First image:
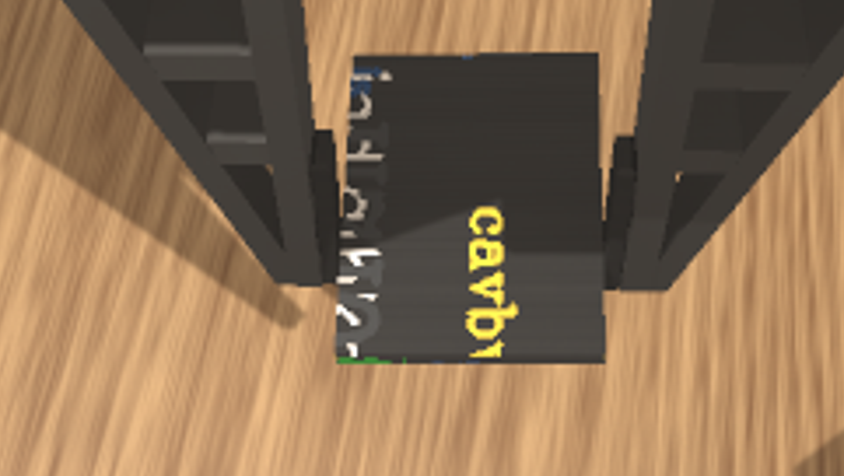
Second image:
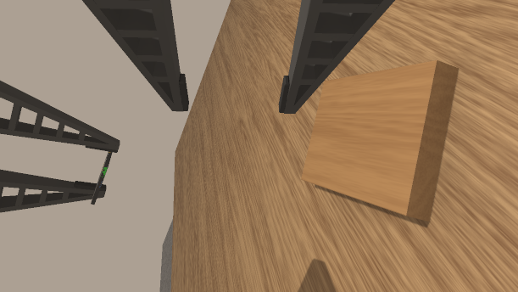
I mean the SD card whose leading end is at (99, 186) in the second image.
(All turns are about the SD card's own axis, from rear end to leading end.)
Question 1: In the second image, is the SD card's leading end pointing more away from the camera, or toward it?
toward
